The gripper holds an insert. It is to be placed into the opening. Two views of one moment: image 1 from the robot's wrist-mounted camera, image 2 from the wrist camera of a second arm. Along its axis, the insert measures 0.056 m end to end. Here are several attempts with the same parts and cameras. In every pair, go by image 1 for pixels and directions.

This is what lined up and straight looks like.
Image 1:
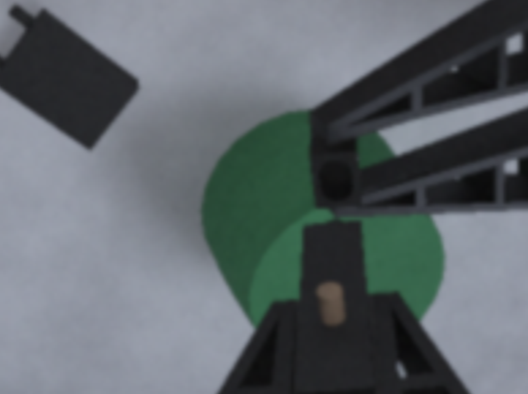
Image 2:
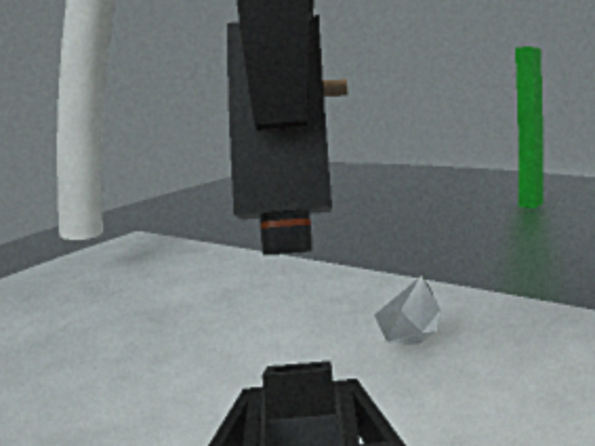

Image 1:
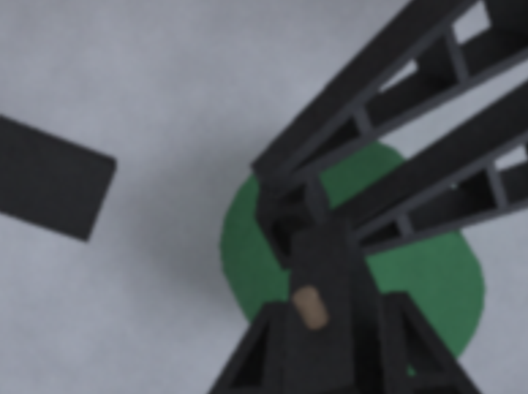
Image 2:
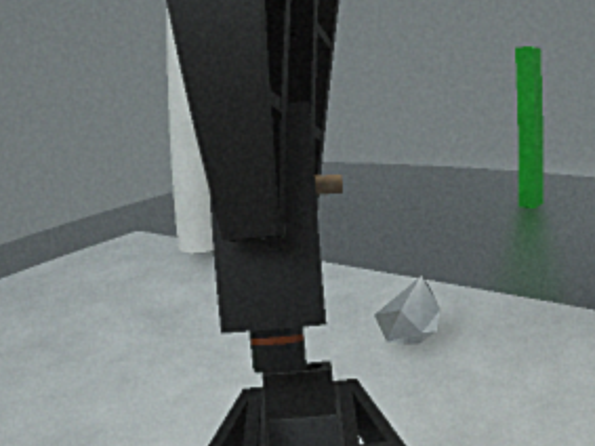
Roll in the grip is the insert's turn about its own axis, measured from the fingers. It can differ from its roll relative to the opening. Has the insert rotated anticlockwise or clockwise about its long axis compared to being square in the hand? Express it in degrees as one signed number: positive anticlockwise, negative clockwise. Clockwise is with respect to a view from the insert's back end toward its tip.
+16
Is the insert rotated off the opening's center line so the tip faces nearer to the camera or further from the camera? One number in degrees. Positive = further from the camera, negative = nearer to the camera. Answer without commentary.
0
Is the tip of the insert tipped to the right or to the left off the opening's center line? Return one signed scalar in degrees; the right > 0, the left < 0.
0

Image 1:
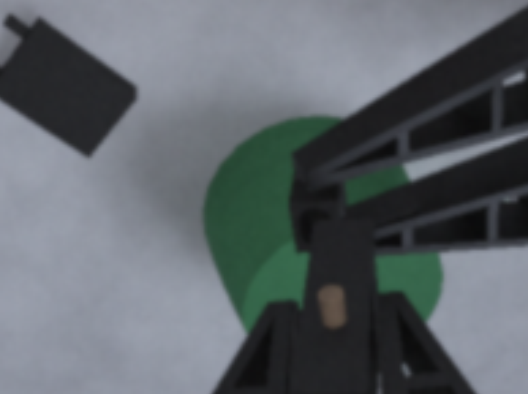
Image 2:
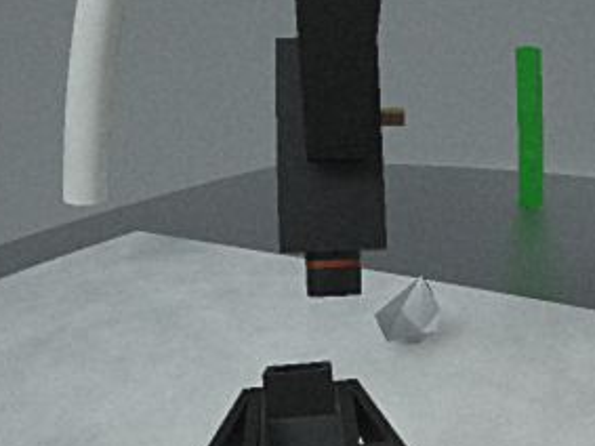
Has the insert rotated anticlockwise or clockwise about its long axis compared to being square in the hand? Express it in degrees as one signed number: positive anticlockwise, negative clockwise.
0
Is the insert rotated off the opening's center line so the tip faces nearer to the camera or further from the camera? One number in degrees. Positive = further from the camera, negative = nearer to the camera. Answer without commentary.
+2
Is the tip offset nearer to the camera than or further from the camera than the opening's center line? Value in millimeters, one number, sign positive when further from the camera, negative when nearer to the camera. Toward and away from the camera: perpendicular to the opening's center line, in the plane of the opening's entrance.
-11.3
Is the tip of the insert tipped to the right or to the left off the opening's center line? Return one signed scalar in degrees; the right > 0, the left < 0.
+1

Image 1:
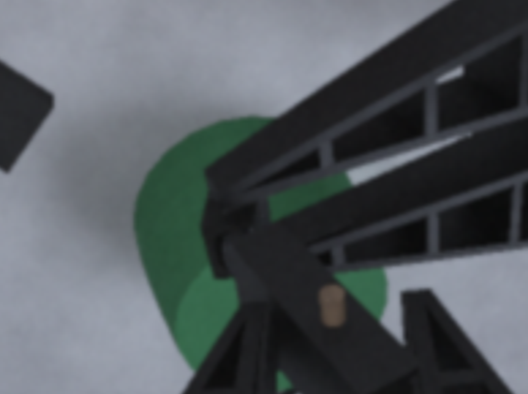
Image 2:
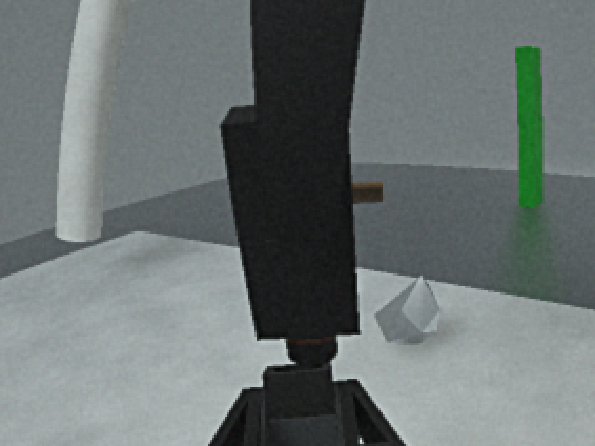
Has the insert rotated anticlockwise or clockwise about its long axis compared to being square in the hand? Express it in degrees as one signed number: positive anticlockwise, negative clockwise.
-4
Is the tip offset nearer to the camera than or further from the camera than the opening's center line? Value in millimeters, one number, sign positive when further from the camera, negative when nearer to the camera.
-4.5
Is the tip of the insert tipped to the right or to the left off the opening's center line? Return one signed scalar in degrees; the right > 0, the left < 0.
-30

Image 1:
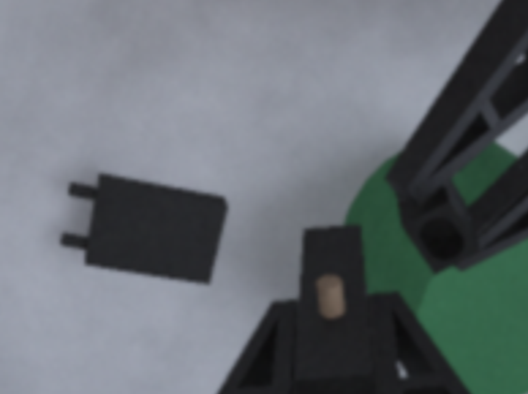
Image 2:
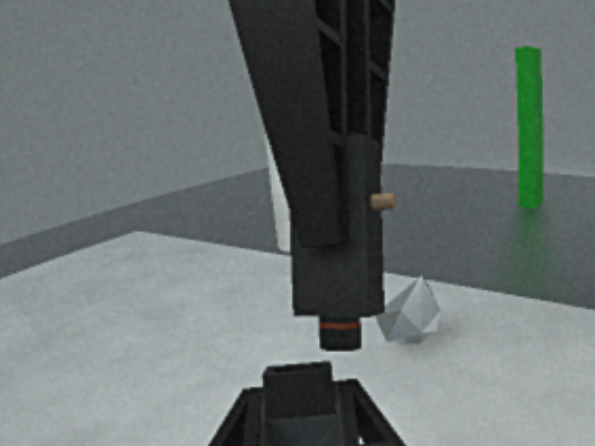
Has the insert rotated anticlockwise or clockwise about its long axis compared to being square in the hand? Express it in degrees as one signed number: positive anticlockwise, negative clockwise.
0
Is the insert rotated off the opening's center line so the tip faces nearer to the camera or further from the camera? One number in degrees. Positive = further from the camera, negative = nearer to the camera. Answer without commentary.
+3
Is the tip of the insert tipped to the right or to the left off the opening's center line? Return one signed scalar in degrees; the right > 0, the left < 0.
0
